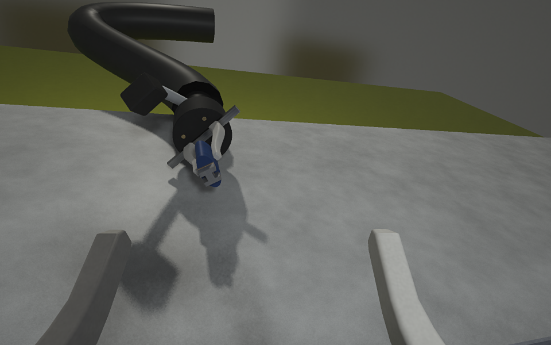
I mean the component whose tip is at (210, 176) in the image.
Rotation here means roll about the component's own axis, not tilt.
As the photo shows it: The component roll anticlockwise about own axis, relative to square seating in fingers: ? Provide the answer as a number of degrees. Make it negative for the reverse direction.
-16
